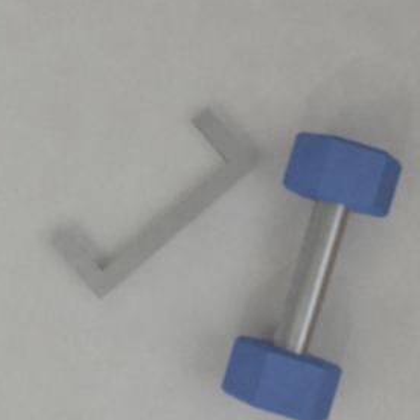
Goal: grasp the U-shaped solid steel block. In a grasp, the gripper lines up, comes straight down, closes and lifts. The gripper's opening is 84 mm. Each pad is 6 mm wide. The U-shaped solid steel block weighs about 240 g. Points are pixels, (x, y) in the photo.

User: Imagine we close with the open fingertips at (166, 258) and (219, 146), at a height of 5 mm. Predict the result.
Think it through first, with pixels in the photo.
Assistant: Way in: a finger hits the U-shaped solid steel block at (223, 147).
Answer: A finger hits the U-shaped solid steel block on the way in.
